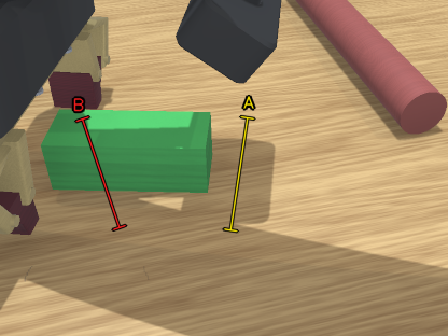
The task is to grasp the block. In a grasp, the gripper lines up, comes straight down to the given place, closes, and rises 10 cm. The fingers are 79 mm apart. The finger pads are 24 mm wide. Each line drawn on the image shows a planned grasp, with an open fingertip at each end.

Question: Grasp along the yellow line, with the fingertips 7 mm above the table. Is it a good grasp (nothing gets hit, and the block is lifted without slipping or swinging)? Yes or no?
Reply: No
